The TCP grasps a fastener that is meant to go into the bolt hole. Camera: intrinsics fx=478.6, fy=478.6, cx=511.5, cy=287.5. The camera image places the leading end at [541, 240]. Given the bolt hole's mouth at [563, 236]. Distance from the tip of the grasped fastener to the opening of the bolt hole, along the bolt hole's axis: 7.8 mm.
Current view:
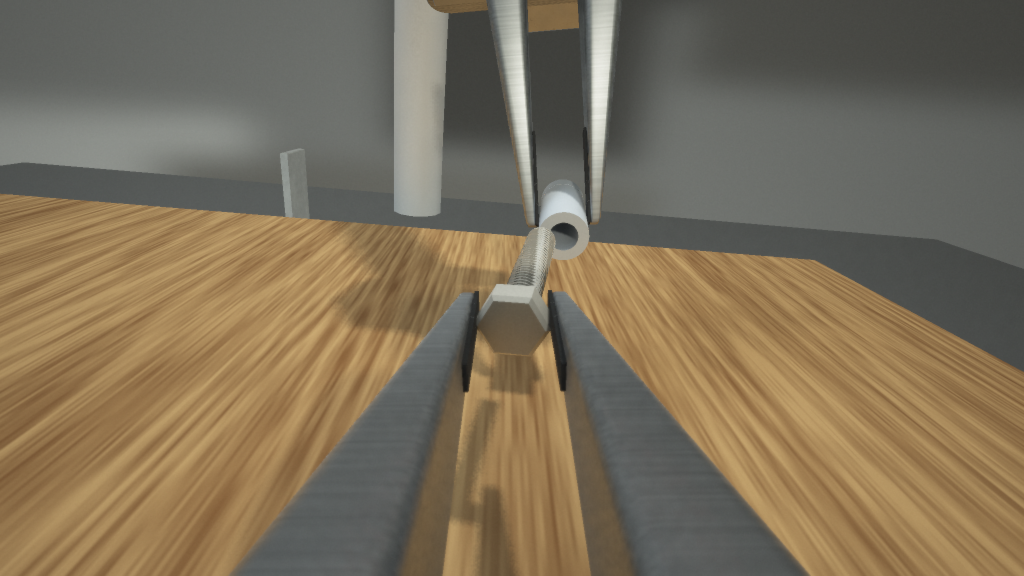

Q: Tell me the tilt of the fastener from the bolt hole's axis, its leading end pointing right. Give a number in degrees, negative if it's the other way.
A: +5

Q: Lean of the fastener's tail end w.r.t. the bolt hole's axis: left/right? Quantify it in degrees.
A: Left, 5°

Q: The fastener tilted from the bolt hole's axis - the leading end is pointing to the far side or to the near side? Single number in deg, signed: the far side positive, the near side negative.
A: +1

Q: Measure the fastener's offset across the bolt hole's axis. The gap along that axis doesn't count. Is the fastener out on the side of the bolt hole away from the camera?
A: No
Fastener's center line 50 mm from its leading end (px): [521, 297]
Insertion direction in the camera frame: [0.08, -0.45, 0.89]
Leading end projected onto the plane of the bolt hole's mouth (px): [541, 233]
